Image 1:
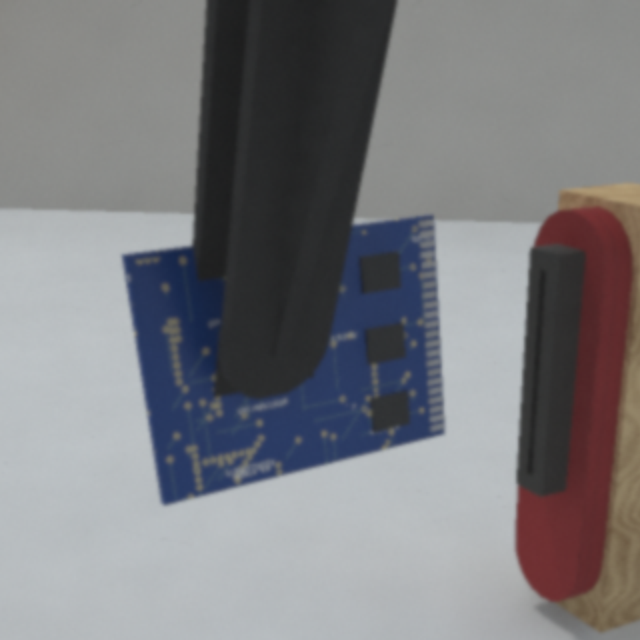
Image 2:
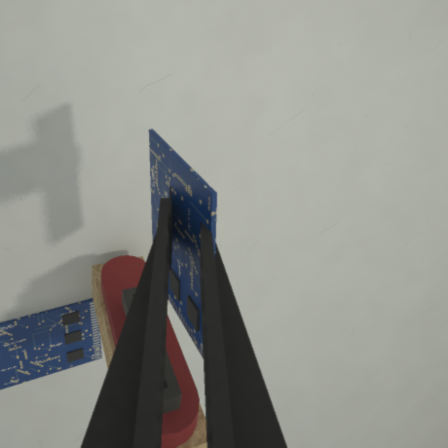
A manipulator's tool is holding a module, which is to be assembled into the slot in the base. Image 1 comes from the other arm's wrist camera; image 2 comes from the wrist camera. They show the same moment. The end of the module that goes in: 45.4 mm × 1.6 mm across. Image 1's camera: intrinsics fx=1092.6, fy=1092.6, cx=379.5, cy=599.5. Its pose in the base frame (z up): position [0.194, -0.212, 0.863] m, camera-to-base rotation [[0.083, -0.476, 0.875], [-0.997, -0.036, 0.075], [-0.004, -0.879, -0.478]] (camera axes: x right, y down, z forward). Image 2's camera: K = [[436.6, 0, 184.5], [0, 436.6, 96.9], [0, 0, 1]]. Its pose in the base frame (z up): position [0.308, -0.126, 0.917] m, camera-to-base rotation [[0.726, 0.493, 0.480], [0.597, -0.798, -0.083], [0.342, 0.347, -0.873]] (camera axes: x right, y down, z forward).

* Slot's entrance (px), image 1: (536, 377)
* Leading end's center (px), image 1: (438, 328)
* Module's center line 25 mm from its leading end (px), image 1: (338, 347)
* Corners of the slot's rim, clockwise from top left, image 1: (540, 269), (546, 271), (532, 476), (526, 473)
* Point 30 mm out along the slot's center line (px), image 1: (420, 399)
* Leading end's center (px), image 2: (179, 315)
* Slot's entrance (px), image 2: (148, 335)
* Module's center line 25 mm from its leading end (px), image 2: (179, 261)
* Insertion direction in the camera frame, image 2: [-0.07, 0.94, 0.34]
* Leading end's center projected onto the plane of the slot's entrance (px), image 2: (175, 356)
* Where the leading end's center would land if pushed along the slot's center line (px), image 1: (518, 315)
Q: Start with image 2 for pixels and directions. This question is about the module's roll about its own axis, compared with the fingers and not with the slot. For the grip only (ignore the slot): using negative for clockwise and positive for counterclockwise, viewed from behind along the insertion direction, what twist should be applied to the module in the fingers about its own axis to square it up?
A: -27°
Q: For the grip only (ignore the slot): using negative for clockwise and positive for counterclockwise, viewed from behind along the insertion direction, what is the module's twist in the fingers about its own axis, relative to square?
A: 27°
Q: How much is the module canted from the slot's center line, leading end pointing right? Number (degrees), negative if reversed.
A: 4
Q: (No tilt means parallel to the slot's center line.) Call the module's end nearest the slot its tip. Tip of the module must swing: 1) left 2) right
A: 1
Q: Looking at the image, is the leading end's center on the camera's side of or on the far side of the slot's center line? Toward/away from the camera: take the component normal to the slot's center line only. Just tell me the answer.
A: Camera's side
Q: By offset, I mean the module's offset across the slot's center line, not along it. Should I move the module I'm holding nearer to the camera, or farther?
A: I should move it farther.
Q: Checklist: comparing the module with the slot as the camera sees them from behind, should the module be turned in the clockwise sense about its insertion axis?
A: Yes
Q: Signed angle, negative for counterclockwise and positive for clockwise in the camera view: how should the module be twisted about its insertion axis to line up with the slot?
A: 7°
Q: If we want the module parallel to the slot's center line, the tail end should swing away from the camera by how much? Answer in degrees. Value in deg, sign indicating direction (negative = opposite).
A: 1
